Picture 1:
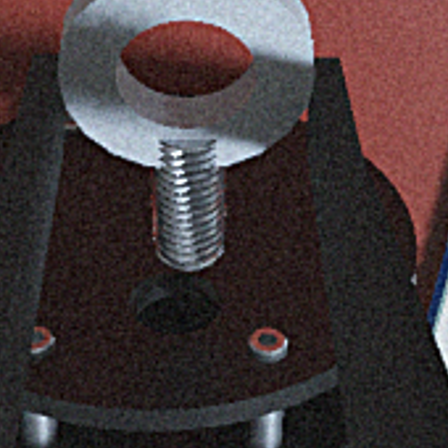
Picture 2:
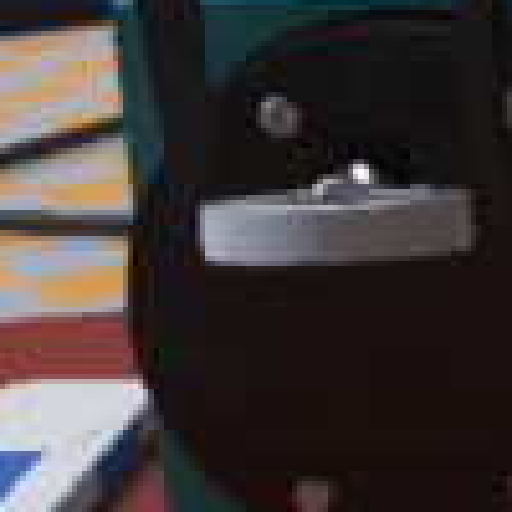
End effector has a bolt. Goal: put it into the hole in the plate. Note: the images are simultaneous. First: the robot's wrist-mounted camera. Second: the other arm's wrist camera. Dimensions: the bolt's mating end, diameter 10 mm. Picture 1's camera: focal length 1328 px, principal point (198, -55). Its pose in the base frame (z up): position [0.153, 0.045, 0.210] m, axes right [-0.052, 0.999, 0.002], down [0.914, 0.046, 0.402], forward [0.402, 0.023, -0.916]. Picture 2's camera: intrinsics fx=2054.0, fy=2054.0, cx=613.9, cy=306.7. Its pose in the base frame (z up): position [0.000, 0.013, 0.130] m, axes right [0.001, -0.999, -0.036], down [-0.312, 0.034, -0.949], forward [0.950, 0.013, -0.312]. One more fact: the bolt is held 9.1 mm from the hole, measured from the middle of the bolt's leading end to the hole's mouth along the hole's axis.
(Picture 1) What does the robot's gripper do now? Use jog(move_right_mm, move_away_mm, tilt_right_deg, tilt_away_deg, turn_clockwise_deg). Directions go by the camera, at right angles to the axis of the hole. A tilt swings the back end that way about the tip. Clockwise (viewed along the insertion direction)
jog(-1.8, -0.8, 1, 11, 0)
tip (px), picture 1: (189, 245)
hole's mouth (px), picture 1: (175, 301)
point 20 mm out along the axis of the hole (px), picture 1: (176, 181)
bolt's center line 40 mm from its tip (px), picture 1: (185, 15)
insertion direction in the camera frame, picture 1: [-0.01, 0.92, 0.40]
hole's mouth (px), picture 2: (376, 180)
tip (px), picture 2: (358, 203)
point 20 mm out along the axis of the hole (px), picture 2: (365, 219)
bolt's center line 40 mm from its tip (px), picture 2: (332, 230)
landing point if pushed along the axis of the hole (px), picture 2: (364, 186)
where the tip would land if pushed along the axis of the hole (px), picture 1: (188, 298)
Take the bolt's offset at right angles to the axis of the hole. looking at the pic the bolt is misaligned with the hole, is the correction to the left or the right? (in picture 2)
to the right
